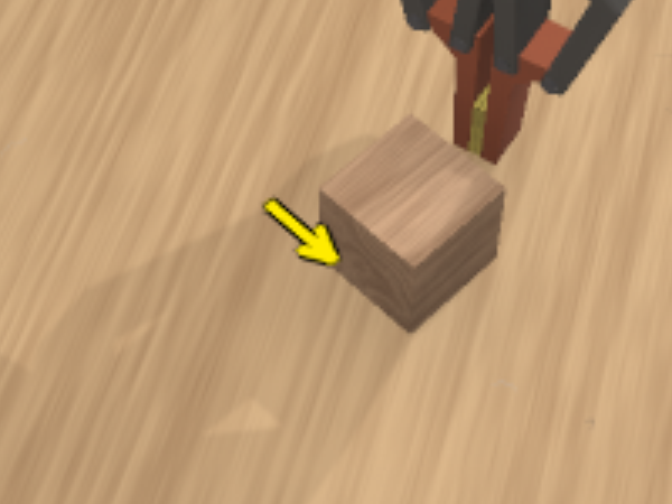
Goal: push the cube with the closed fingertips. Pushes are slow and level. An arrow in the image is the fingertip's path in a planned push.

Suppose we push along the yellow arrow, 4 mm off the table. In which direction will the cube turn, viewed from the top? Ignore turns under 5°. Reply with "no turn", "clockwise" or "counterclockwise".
counterclockwise
